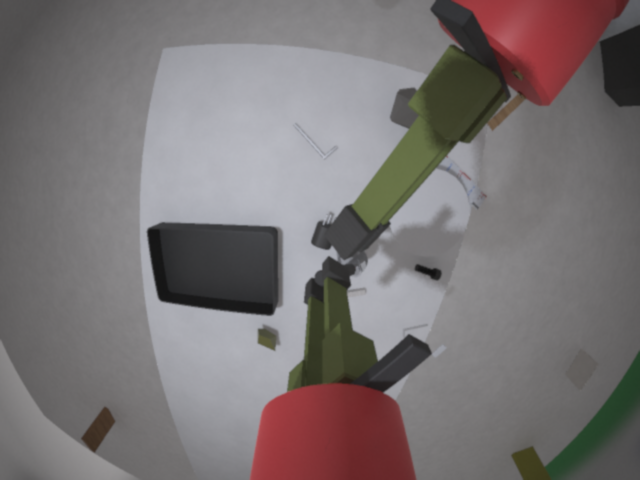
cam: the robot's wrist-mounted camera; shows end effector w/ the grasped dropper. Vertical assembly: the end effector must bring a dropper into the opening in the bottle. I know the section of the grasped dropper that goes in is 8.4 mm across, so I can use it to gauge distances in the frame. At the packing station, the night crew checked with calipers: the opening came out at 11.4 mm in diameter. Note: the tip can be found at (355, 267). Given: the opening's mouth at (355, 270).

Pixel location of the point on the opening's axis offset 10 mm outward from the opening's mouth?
(356, 274)

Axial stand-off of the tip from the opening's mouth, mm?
Can't tell exactly at this size: about 0 to 6 mm. A closer look would settle it.

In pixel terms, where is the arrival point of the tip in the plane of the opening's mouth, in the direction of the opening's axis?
(355, 267)

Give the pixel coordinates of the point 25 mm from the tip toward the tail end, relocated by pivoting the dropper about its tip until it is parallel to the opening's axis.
(357, 277)

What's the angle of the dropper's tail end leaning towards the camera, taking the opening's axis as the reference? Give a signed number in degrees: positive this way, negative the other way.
22.3

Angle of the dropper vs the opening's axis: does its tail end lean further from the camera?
No

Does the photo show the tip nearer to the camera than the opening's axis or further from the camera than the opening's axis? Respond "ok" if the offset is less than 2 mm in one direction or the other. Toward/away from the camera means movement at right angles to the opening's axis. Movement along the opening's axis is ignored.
Nearer

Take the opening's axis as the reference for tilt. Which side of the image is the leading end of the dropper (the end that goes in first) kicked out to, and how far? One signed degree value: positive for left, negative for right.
-17.4°
